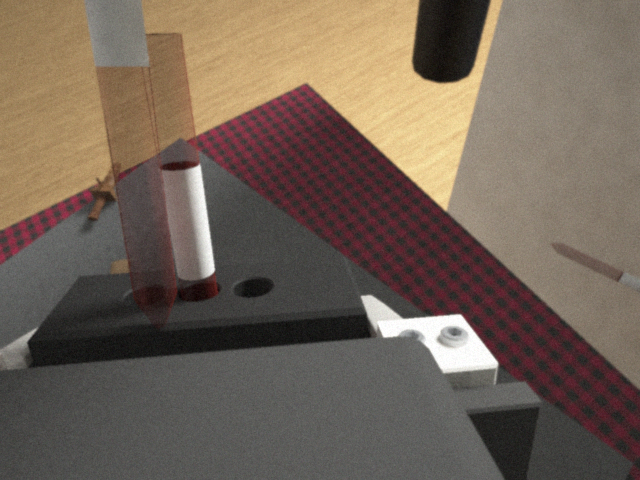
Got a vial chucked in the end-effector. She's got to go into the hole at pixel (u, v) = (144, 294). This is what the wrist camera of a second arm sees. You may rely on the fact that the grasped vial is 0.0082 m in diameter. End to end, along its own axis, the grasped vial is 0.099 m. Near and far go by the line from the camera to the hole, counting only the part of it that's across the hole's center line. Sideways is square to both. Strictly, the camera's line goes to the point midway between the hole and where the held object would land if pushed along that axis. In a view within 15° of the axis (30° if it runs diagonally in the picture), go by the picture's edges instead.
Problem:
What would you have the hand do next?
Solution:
Tilt the vial's back end 2.8° to the left, pivoting on its leading end. Shift the vial 1.8 mm to the left and 15.3 mm away from the viewer. Then guide it straight in.
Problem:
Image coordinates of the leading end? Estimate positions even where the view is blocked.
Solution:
x=160, y=325
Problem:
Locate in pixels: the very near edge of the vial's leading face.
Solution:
x=160, y=328
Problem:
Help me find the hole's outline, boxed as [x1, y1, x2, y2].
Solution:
[123, 285, 165, 305]
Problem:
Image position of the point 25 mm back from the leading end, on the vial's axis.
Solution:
x=143, y=209
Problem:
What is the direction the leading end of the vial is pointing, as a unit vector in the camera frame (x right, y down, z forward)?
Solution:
[-0.01, 0.92, 0.38]
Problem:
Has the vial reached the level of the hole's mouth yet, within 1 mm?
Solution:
Yes
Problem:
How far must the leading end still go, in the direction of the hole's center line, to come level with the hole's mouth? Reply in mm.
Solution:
0.2 mm
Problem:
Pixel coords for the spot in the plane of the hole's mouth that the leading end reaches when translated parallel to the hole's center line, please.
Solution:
x=160, y=326
